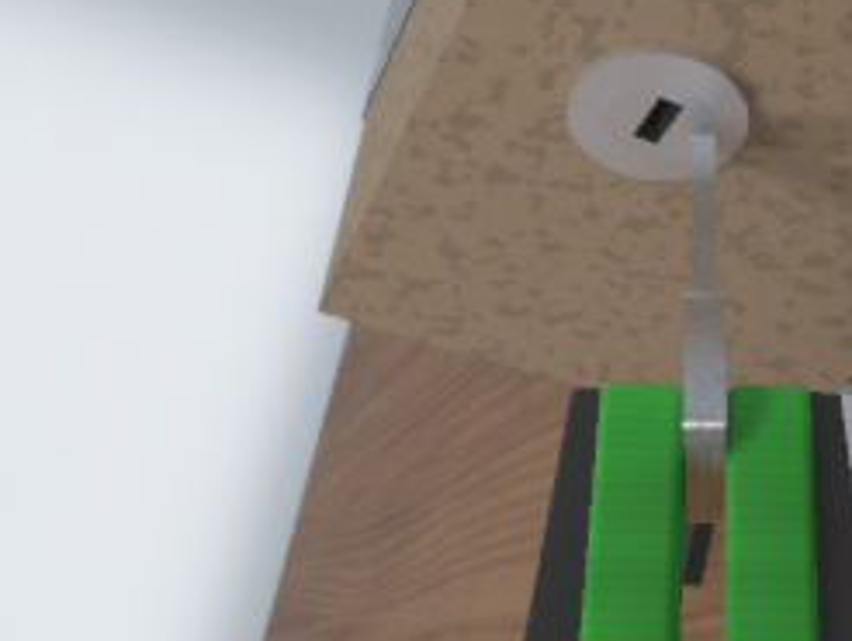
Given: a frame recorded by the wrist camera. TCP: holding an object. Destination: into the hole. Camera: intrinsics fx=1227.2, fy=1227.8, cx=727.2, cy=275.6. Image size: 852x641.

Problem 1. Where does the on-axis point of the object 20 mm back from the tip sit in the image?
[703, 274]

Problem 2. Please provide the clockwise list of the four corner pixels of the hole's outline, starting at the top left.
[659, 96], [685, 106], [657, 144], [632, 135]

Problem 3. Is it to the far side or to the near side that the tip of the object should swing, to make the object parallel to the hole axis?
Near side

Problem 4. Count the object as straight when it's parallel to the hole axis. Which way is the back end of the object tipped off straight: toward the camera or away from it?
The back end is tipped toward the camera.

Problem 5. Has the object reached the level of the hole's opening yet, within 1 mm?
Yes

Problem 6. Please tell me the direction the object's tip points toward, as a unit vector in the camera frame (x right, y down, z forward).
[-0.02, -0.78, 0.62]

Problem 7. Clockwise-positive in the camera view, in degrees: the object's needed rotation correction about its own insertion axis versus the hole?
28°

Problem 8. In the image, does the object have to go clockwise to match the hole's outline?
Yes.

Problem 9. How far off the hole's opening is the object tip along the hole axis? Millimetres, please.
0.2 mm

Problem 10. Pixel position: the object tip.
[702, 139]

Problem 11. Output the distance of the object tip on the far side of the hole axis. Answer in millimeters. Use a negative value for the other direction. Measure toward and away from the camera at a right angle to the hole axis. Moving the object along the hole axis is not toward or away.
2.5

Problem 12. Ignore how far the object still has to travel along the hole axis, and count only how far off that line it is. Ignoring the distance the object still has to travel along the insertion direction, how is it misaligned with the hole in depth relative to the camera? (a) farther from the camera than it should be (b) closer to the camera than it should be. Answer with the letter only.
a

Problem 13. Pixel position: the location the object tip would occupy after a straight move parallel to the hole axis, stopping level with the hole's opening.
[702, 137]

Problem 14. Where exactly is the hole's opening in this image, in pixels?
[658, 120]

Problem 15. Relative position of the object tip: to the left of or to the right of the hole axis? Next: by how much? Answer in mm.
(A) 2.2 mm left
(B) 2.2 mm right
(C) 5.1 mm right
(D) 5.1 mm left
C

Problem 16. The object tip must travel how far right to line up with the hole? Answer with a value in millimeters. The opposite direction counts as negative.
-5.1
